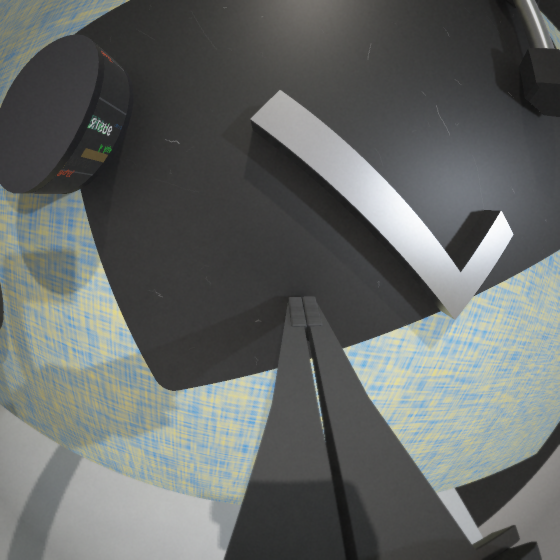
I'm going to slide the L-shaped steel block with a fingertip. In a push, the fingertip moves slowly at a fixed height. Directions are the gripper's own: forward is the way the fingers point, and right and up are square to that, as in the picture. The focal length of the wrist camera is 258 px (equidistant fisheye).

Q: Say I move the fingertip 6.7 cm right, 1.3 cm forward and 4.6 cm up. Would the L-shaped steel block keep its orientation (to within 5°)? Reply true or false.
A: true

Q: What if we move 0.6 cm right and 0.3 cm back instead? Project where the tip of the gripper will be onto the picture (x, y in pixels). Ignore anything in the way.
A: [315, 308]

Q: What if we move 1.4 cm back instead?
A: [304, 323]
